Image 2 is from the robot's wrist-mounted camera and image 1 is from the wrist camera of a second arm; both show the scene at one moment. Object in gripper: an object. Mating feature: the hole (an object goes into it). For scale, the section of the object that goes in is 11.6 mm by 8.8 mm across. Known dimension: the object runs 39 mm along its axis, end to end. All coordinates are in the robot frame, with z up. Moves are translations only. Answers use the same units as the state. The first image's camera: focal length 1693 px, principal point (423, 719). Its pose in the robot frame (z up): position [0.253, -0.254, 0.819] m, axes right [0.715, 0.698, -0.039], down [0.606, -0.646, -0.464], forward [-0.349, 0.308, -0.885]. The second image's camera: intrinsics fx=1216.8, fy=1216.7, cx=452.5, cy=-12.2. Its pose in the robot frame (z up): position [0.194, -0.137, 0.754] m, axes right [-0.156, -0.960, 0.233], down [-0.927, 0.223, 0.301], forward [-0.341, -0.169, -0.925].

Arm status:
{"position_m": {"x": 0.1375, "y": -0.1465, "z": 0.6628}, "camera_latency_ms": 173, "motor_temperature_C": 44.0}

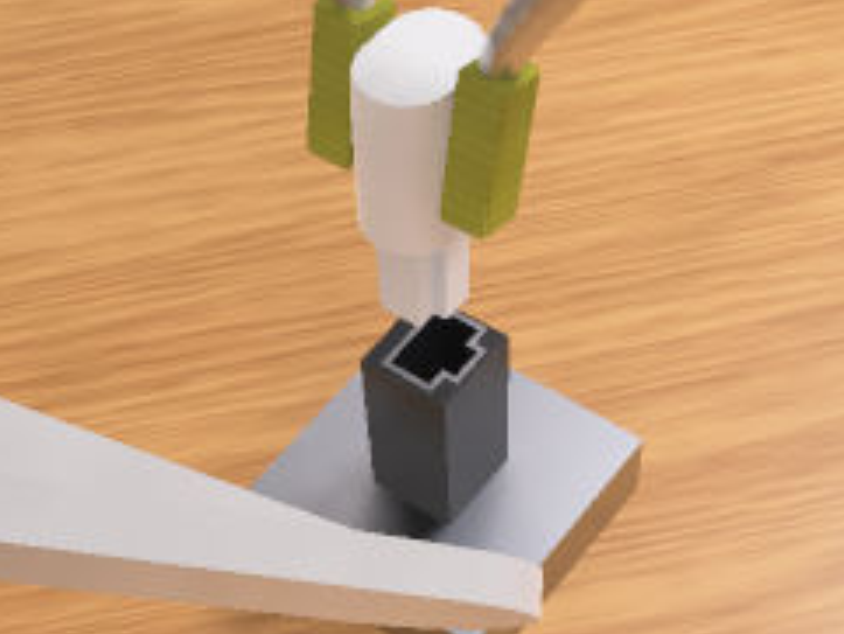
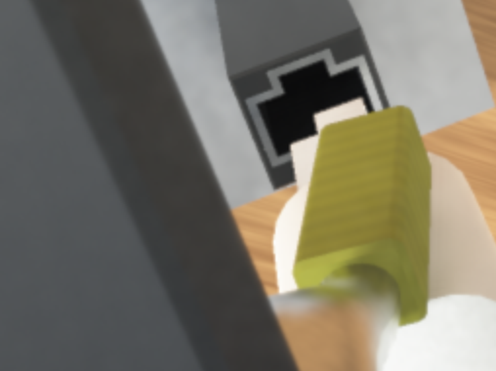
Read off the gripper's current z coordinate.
0.6628 m
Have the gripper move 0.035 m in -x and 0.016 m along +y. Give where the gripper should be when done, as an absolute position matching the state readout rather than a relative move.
{"x": 0.1025, "y": -0.1305, "z": 0.6628}
